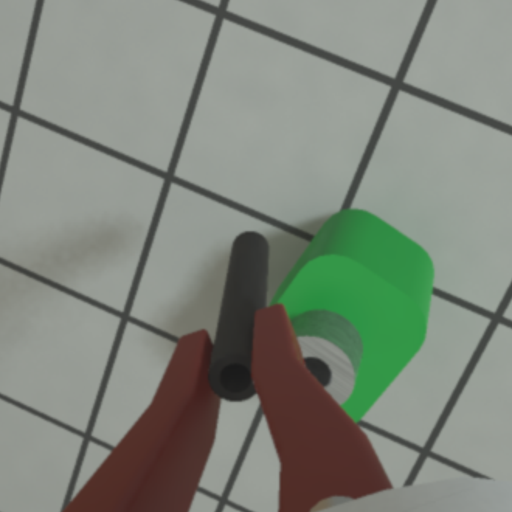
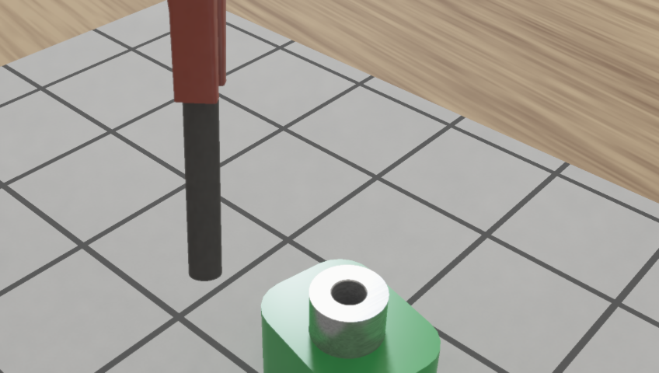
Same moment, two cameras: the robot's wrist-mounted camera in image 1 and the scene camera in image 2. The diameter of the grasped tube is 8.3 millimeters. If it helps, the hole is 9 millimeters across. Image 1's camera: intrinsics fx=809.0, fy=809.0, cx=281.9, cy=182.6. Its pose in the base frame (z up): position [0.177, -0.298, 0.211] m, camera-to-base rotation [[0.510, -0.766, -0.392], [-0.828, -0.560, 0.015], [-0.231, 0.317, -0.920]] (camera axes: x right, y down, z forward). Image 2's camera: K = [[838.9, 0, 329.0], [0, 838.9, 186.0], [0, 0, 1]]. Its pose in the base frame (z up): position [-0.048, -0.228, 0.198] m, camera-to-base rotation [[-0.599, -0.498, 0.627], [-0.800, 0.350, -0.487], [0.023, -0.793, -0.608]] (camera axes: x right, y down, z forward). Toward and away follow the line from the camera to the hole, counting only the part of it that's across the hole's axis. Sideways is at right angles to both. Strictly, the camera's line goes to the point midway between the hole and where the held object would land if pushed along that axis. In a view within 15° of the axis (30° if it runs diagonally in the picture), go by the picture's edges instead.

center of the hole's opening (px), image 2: x=348, y=292
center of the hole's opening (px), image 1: x=312, y=374
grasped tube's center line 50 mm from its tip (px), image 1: x=238, y=349
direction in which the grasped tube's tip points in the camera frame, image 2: [-0.03, 0.92, 0.40]
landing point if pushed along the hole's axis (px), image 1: x=257, y=238
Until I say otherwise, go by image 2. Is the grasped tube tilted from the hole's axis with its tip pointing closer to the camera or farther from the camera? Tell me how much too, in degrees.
closer, 14 degrees
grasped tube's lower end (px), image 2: x=205, y=273
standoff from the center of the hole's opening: 5.8 mm
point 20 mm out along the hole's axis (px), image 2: x=352, y=232
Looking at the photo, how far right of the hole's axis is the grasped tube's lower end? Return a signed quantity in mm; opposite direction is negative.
-36.3
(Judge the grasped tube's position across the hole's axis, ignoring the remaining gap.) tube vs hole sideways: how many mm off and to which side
36.3 mm, left
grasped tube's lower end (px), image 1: x=250, y=248
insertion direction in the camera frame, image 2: [-0.02, 0.79, 0.61]
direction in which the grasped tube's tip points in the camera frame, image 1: [0.00, -0.25, 0.97]
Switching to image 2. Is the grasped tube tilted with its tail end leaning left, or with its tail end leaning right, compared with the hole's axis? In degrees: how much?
right, 2 degrees
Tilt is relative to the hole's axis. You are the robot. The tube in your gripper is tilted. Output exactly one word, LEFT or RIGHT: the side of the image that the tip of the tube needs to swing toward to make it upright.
RIGHT
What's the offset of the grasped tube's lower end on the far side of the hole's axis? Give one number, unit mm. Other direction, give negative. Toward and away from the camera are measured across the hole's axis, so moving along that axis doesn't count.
2.3
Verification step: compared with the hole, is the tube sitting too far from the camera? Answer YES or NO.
YES
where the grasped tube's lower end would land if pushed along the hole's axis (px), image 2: x=206, y=289
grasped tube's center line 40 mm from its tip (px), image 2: x=201, y=122
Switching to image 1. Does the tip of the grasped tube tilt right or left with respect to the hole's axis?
left
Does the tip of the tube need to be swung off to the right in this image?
Yes.
